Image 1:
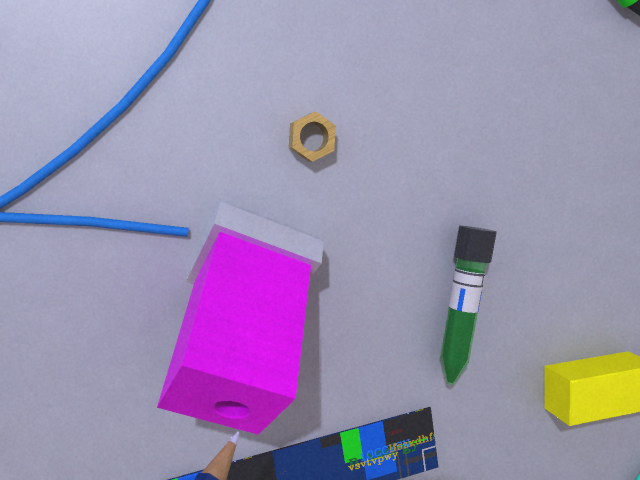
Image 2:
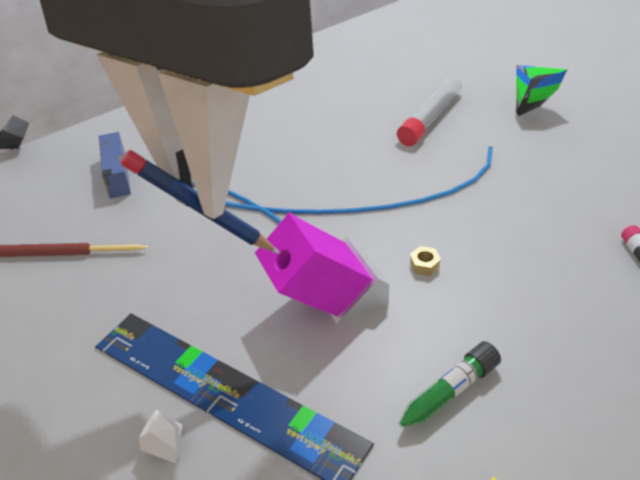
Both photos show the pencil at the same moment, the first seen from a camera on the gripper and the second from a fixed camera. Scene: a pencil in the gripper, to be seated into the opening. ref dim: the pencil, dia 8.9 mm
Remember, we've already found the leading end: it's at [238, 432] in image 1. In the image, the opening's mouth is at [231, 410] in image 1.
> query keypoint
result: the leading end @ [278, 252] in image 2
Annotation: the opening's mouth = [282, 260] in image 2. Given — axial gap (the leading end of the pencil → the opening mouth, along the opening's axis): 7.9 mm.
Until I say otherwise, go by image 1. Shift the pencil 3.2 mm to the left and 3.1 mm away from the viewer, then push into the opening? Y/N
No. Swing the pencil's rear end 18 degrees to the right and 4 degrees away from the viewer, pivoting on its leading end. Then make that move, and slide it straight in.
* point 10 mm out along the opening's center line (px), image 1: [225, 441]
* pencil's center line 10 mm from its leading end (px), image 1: [222, 462]
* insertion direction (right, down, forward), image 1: [0.08, -0.73, 0.68]
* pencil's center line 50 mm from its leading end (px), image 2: [201, 204]
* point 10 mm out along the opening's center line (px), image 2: [269, 254]
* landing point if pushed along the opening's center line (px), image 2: [288, 257]
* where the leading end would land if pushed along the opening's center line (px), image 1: [243, 407]
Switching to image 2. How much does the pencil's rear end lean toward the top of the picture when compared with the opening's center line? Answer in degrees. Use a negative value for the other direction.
+7
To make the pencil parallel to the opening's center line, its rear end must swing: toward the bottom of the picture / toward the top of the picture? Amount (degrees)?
down, 7 degrees
